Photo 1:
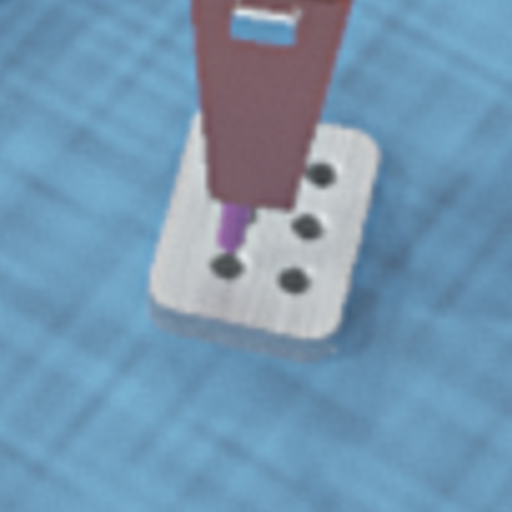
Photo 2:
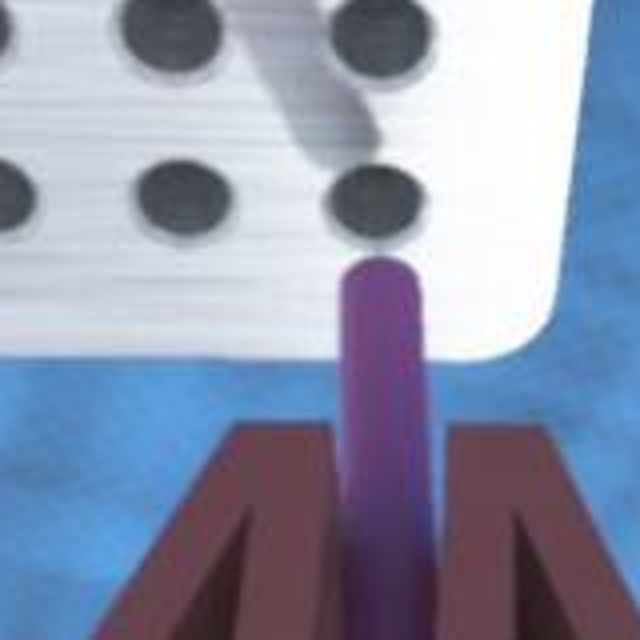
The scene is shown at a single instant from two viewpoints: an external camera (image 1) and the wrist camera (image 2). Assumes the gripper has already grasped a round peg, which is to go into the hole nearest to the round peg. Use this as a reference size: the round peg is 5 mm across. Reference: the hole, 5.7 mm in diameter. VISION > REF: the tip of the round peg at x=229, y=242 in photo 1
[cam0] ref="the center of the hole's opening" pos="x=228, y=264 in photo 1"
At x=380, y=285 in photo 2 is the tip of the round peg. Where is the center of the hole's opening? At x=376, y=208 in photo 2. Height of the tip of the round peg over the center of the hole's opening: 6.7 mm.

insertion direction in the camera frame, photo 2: [-0.08, -0.80, 0.59]
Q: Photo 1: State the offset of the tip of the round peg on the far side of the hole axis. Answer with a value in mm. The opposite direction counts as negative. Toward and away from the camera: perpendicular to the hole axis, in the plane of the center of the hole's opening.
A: 0
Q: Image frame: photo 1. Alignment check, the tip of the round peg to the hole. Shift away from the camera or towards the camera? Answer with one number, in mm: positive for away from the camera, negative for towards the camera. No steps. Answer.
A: 0
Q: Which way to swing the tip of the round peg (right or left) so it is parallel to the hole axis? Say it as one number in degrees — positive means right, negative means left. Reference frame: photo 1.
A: 2
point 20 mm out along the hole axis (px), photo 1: x=236, y=197
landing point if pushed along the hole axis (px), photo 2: x=376, y=211
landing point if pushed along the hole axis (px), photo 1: x=227, y=264
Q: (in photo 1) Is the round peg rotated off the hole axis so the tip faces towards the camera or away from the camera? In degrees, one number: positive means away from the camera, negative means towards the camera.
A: 0
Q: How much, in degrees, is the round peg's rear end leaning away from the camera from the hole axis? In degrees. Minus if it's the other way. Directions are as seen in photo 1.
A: 0
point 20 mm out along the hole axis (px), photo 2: x=388, y=446
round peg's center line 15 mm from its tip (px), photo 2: x=386, y=463
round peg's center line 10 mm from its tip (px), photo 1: x=236, y=208
